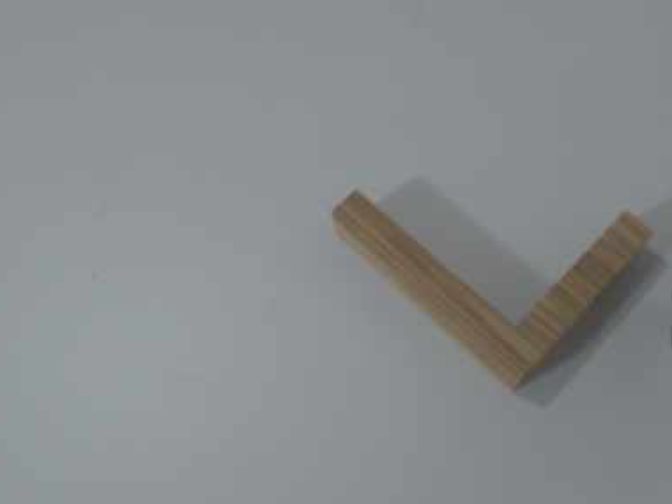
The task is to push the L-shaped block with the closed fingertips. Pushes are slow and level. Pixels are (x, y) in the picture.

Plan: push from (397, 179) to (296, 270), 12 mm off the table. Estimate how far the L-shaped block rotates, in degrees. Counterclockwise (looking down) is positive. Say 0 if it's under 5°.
26
